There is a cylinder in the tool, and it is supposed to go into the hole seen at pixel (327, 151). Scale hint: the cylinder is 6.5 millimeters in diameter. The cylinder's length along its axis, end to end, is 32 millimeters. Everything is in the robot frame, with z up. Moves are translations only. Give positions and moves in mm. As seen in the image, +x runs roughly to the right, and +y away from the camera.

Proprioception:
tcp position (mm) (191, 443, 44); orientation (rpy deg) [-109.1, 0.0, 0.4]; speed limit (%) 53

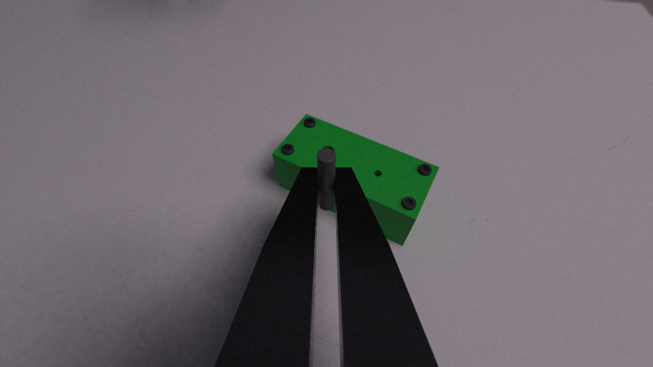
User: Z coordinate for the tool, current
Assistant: 44
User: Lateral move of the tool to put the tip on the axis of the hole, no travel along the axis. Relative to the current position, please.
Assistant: (0, 31, 0)
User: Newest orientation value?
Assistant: [-109.1, 0.0, 0.4]
